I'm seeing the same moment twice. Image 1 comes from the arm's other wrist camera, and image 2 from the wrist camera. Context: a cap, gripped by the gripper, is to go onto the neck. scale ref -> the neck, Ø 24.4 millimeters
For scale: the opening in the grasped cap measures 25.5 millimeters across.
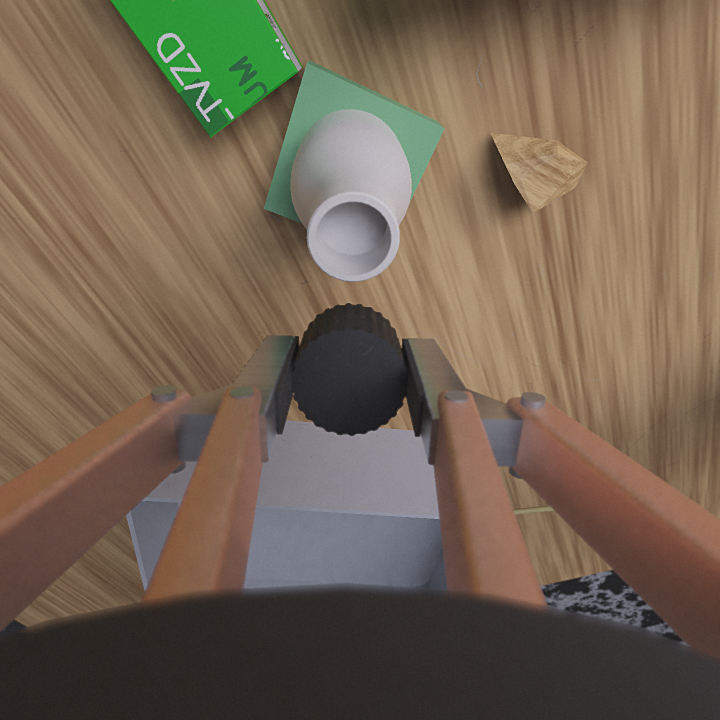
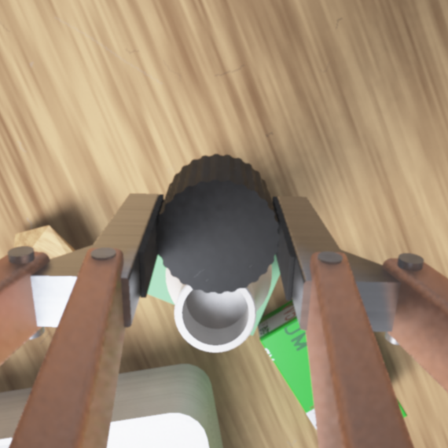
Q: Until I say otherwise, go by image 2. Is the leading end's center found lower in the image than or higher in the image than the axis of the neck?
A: higher
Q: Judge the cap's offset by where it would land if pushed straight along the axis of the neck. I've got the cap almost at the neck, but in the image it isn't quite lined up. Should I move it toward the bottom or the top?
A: bottom
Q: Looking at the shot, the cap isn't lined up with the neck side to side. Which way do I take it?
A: Left
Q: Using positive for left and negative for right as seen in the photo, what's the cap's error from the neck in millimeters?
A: -1 mm
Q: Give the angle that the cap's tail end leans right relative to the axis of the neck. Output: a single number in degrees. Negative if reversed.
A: 1
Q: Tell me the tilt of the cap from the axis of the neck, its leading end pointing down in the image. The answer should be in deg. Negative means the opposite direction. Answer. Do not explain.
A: -14
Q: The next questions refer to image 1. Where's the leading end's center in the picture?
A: (350, 351)
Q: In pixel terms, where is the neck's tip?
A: (353, 240)
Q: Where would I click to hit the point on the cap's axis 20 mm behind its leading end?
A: (349, 378)
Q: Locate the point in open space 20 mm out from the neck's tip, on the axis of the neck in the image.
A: (354, 272)
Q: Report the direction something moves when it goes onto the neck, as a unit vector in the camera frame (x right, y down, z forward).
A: [-0.02, -0.59, 0.81]
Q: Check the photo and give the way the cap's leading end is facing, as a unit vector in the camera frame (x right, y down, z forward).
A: [-0.01, -0.38, 0.93]
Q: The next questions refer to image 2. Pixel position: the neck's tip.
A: (215, 313)
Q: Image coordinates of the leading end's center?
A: (218, 205)
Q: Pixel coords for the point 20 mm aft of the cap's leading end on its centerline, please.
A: (217, 233)
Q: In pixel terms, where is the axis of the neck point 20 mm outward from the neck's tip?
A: (213, 338)
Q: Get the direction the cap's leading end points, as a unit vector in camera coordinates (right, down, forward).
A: [-0.01, -0.38, 0.93]
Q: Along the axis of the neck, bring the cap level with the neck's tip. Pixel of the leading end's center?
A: (218, 203)
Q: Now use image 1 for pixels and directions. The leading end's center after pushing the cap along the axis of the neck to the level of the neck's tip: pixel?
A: (350, 344)
